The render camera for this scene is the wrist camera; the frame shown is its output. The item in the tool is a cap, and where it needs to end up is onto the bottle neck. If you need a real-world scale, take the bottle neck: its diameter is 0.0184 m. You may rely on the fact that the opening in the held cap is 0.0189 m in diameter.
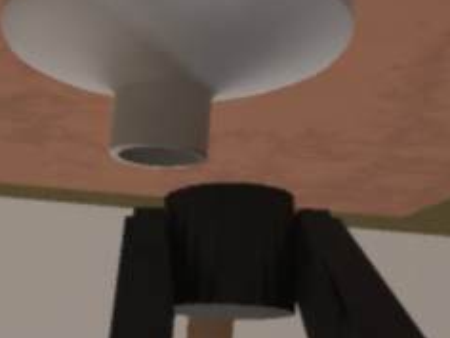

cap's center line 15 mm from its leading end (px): (227, 280)
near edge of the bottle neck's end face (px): (156, 144)
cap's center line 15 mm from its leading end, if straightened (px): (221, 280)
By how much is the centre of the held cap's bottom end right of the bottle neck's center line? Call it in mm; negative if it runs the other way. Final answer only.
13.3
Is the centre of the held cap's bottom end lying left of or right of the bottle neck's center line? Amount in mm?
13.3 mm right
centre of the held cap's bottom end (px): (227, 199)
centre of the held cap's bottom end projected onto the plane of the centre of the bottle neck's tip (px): (230, 160)
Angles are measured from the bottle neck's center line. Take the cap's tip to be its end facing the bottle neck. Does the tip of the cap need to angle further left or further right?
Further right
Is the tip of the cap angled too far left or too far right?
Too far left
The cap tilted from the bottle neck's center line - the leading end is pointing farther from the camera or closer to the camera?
farther
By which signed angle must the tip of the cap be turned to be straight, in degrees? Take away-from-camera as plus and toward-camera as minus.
-4°
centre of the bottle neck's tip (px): (157, 157)
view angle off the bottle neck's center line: 76°
